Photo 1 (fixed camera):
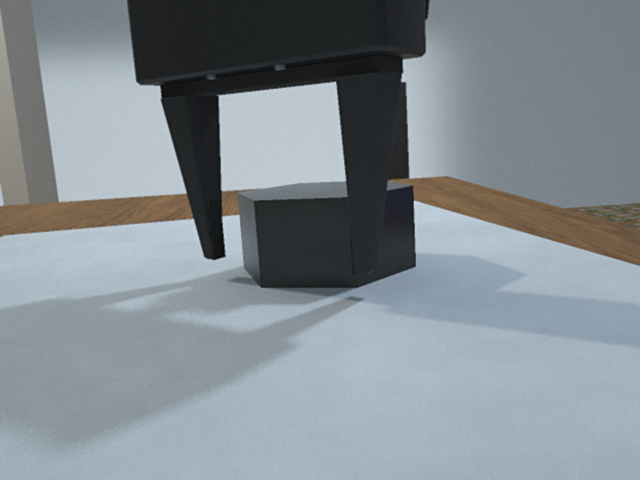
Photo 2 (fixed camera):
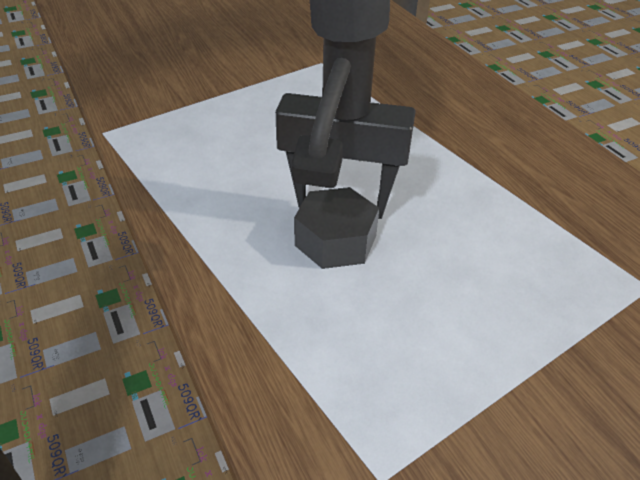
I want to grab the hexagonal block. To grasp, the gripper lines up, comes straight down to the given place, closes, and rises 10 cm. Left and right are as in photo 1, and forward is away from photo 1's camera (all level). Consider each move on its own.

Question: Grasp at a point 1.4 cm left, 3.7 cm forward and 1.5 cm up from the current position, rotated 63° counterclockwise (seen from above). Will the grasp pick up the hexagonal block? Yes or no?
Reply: No

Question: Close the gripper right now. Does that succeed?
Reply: No
